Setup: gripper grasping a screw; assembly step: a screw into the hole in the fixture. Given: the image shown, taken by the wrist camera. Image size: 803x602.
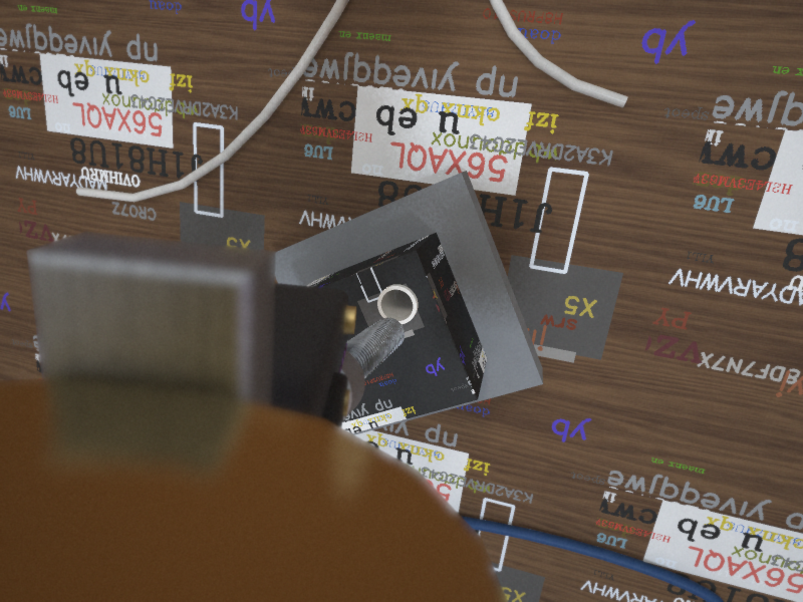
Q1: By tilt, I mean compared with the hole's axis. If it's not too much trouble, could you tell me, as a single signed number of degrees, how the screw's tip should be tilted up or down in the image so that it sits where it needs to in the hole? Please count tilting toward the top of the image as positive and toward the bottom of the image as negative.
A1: +8°
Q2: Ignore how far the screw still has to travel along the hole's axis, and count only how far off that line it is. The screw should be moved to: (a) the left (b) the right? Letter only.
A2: a
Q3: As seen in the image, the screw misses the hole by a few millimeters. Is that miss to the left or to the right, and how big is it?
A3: To the right, 1.7 mm
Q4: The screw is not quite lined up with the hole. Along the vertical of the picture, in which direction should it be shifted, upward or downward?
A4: Upward
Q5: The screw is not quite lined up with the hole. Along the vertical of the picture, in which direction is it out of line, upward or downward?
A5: Downward
